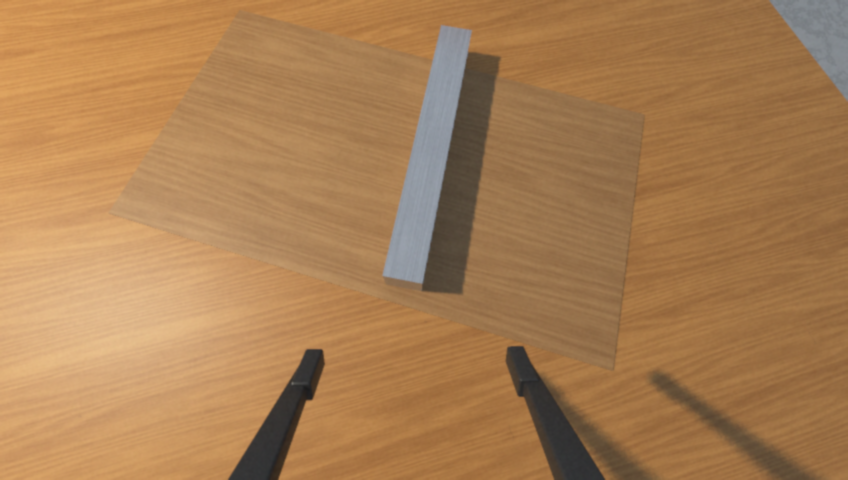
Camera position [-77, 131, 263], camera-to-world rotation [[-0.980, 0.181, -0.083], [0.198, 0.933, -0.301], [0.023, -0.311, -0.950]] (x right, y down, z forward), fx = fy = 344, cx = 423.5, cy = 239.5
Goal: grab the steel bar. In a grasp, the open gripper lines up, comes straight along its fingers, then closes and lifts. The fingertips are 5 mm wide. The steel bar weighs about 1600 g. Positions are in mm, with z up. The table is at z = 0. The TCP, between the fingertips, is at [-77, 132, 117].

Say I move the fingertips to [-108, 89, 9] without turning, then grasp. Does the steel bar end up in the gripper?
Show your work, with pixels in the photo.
Open fingertips: [397, 286] and [494, 285]
Their height above the table: 9 mm
Way in: a finger hits the steel bar at [395, 282].
Answer: No.
